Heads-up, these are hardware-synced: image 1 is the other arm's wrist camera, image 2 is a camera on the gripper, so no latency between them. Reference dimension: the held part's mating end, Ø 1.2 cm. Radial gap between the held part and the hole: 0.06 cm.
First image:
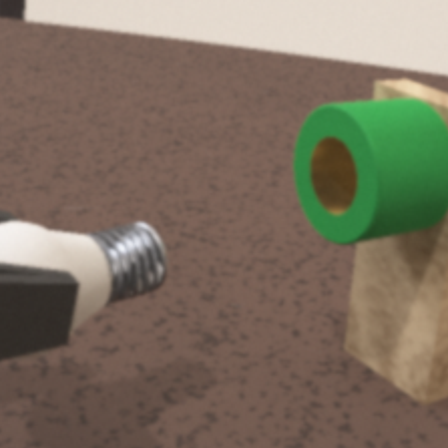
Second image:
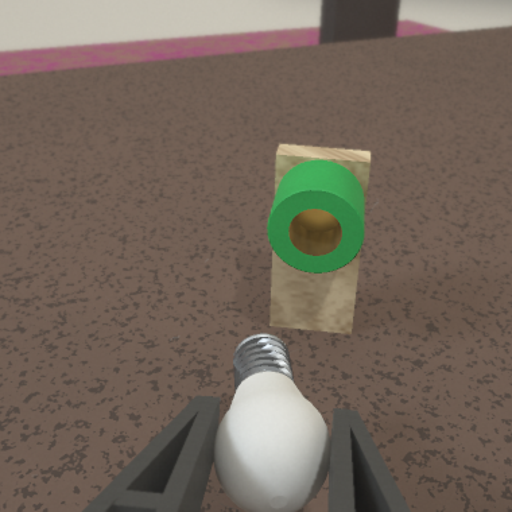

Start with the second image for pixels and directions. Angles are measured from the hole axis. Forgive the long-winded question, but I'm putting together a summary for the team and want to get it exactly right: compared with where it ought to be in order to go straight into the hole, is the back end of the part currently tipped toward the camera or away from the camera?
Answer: Toward
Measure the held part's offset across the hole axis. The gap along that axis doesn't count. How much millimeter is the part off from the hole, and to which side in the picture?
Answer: 7.1 mm to the left
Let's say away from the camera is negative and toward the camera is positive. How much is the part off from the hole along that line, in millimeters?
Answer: -14.1 mm
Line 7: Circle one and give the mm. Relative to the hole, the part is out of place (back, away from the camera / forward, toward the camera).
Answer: Back, away from the camera, 14.1 mm
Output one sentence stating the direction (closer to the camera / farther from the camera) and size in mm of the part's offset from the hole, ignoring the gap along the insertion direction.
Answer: The part is 14.1 mm farther from the camera.
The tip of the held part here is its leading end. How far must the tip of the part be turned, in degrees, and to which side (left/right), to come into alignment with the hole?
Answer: 13 degrees, right
